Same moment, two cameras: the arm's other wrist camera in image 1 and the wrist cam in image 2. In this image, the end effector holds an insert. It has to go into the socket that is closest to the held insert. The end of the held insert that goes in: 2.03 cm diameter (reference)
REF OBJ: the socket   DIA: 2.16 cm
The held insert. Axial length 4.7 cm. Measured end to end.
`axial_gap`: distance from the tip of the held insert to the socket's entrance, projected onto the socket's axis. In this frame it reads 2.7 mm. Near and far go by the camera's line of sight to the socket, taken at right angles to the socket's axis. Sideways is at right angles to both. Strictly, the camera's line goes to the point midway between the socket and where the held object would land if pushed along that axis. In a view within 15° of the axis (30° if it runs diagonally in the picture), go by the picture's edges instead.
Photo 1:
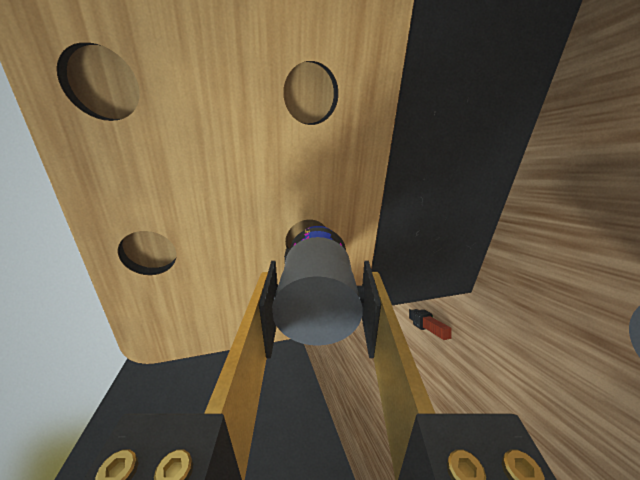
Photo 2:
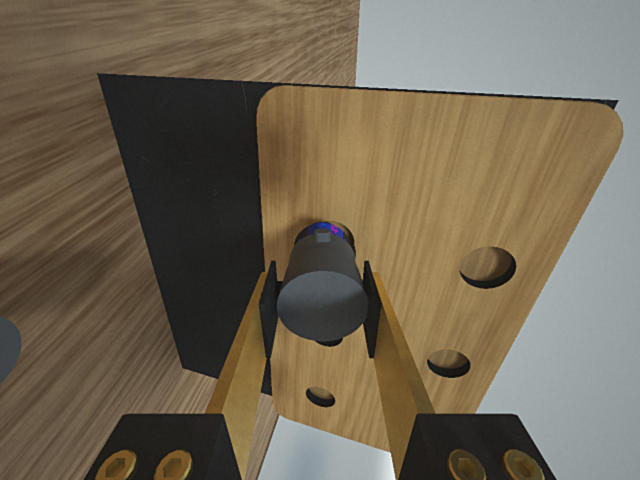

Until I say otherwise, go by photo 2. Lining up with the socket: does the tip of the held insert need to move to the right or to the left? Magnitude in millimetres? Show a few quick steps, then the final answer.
Tip at (321, 240), socket at (332, 241)
Gap along the axis ≈ 2.7 mm
Pushed straight in, it lands at (323, 237)
Its miss has a component of 9.8 px to the left
Scale that way ≈ 2.06 px/mm
Offset = 9.8 / 2.06 = 4.8 mm
=> Right, 4.8 mm

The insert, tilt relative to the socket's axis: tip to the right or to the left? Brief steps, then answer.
Tip at (321, 240)
30 mm back along its center line: (322, 277)
If it were straight, that would be at (301, 275)
The difference has a component of 19.3 px to the right
At about 2.6 px/mm, that's 19.3 / 2.6 = 7.4 mm
Its back end leans asin(7.4 / 30) = 14° that way, so its tip points to the left
=> Left
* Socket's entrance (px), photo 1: (307, 239)
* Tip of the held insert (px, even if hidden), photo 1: (318, 243)
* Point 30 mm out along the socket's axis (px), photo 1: (325, 275)
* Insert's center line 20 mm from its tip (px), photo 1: (317, 267)
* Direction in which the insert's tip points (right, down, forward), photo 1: [0.00, -0.47, 0.88]
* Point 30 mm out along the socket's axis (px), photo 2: (314, 276)
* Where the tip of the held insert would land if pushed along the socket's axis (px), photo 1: (316, 241)
